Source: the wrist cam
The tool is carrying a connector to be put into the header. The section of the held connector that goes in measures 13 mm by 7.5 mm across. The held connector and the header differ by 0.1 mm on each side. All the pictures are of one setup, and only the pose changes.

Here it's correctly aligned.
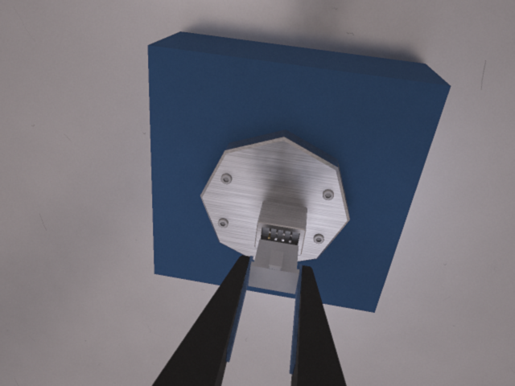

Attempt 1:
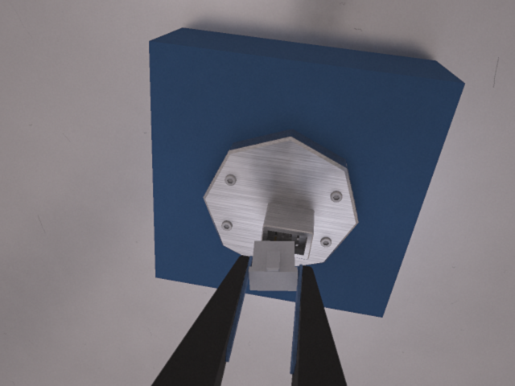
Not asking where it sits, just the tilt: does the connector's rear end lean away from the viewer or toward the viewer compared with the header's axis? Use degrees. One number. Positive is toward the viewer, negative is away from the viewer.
-4
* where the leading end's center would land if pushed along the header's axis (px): (275,245)
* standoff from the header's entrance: 2 mm

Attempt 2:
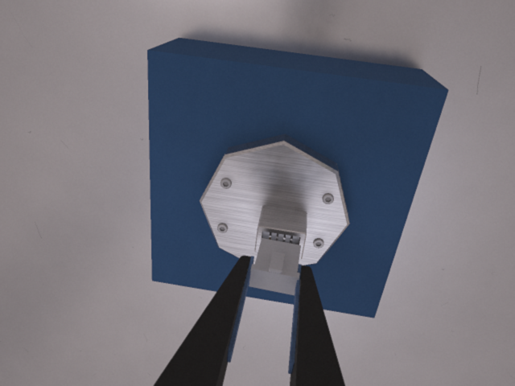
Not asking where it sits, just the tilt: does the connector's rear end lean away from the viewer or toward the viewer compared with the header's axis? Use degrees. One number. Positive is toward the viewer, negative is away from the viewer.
-8
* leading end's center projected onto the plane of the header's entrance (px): (281,239)
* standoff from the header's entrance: 6 mm

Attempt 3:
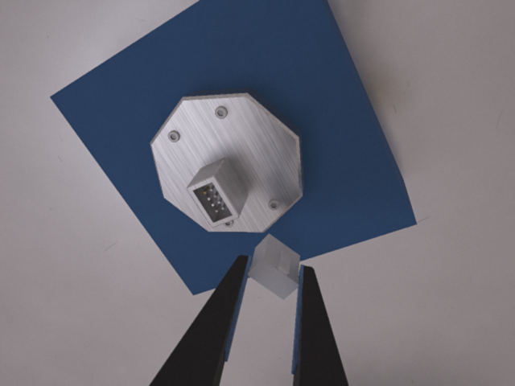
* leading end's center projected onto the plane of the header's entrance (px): (278,249)
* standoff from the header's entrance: 1 mm

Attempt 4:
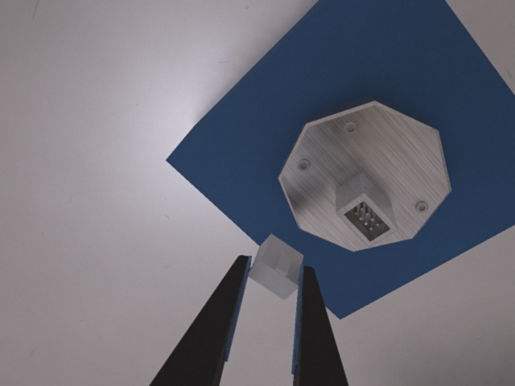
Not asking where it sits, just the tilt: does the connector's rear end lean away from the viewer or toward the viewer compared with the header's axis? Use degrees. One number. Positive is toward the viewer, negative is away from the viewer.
-2
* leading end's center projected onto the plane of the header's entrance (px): (281,249)
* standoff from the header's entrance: 1 mm

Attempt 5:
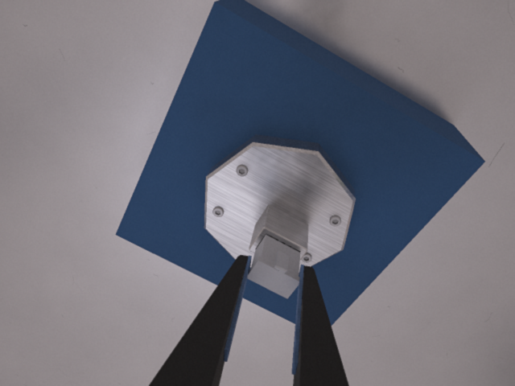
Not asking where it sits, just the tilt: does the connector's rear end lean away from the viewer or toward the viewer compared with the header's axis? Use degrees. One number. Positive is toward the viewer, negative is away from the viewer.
0
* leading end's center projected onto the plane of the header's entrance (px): (277,250)
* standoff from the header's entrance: 0 mm
